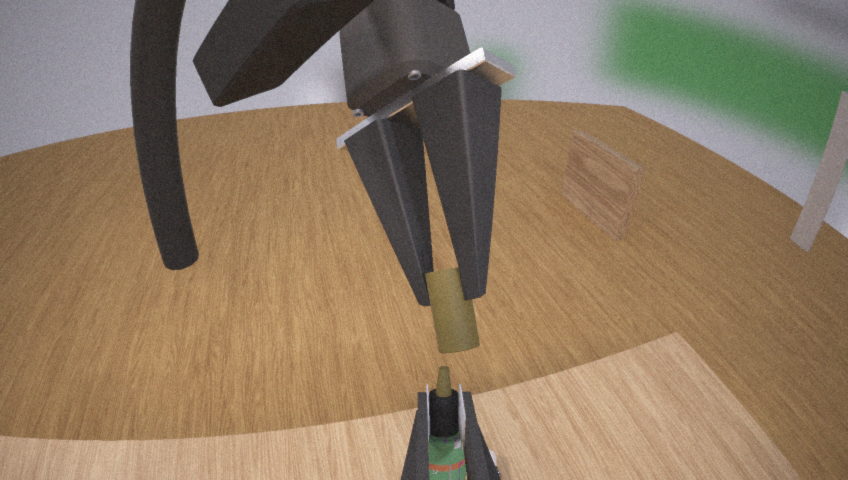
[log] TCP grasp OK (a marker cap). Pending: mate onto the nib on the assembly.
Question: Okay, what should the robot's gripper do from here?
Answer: Tilt the marker cap's back end 11° right and 11° toward the camera, pivoting on its leading end. Shift the marker cap 6 mm left and 8 mm toward the camera. Then guide it straight on.
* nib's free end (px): [444, 367]
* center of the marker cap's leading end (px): [459, 348]
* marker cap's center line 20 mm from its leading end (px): [450, 297]
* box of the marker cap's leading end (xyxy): [438, 344, 480, 353]
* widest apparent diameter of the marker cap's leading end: 42 px
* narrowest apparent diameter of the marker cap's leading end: 6 px
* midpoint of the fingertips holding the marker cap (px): [451, 302]
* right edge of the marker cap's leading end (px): [480, 345]
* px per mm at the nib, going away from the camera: 1.0
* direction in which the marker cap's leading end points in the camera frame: [0.17, 0.98, -0.14]
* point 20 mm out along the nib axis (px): [444, 315]
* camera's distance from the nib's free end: 15.7 cm
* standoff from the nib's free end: 5 mm
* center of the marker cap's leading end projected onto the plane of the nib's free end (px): [459, 360]
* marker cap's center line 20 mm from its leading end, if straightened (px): [460, 298]
